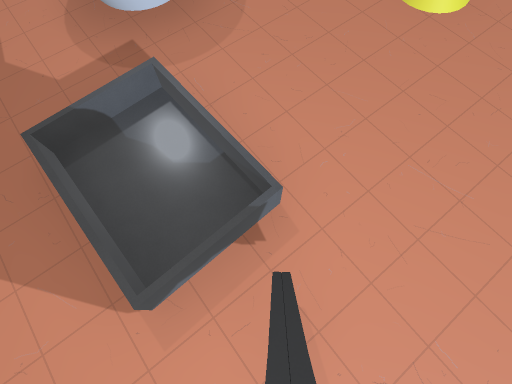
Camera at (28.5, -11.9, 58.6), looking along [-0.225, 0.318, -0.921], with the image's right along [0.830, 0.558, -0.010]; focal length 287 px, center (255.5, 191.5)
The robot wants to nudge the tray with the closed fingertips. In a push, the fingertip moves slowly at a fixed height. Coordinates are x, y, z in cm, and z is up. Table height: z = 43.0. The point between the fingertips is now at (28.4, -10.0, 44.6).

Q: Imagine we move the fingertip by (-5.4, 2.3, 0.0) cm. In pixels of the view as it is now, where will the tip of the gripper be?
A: (218, 182)

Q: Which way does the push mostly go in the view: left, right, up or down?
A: up

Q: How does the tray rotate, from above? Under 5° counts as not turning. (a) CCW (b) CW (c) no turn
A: a
